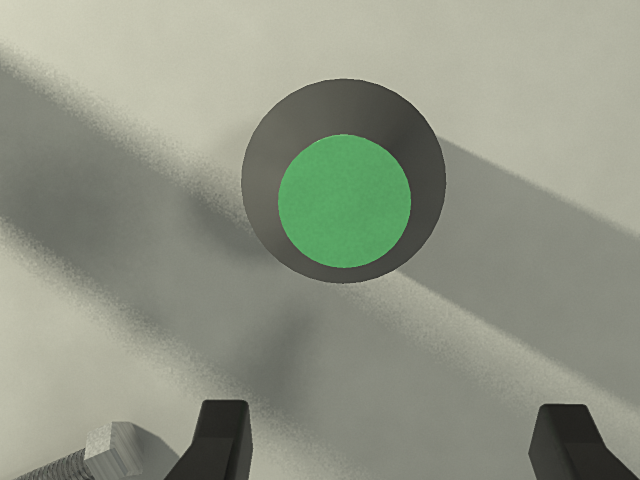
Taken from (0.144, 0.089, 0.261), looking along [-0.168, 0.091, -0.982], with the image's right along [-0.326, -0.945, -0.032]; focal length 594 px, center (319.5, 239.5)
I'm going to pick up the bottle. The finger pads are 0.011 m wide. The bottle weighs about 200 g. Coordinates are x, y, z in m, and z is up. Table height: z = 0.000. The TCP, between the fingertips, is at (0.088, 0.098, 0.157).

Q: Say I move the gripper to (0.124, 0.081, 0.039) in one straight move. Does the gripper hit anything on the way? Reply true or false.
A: true

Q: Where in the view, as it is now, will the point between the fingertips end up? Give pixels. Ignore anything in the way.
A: (378, 171)

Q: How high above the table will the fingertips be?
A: 0.039 m

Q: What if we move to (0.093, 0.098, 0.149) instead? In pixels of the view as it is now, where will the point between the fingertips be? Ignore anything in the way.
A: (380, 386)
